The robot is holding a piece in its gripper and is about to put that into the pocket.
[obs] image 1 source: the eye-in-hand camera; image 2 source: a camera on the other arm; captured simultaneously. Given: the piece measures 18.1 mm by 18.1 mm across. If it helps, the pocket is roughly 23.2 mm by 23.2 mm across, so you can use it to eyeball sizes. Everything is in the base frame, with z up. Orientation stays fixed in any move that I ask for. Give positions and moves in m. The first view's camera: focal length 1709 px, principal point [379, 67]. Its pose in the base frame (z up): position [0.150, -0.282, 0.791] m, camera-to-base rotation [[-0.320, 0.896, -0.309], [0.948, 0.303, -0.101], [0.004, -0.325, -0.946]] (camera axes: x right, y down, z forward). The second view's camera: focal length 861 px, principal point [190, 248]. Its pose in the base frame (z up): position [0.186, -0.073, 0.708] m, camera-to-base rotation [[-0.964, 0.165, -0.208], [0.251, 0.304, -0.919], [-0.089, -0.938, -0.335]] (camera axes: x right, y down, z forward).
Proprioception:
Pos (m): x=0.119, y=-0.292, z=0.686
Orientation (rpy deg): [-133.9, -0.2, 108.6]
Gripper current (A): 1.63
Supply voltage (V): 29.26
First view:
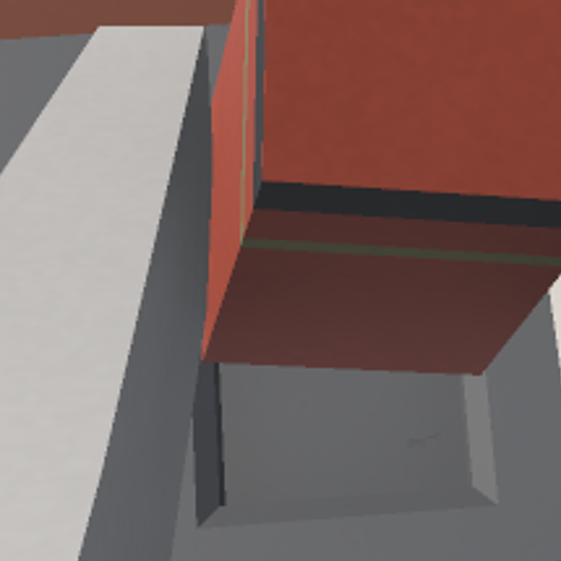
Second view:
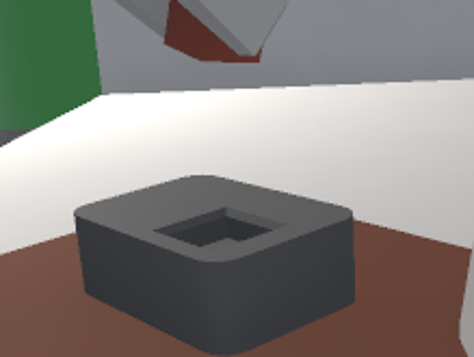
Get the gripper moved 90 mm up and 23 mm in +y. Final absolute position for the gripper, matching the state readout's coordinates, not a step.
x=0.119, y=-0.269, z=0.776

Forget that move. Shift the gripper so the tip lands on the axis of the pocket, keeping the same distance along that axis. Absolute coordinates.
x=0.120, y=-0.293, z=0.686
